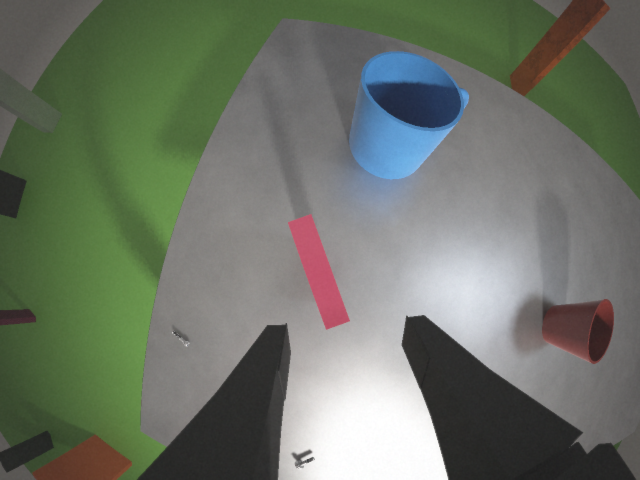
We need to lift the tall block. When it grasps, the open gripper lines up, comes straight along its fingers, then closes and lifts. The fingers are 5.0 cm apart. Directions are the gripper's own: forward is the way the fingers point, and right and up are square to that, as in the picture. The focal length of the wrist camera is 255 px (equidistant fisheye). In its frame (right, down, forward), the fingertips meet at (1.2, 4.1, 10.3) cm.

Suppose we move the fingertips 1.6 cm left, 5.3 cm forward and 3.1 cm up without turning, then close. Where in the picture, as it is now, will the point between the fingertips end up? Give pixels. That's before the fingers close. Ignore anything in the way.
(308, 233)

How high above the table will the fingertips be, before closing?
10.7 cm

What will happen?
It's held firmly, and lifts cleanly.
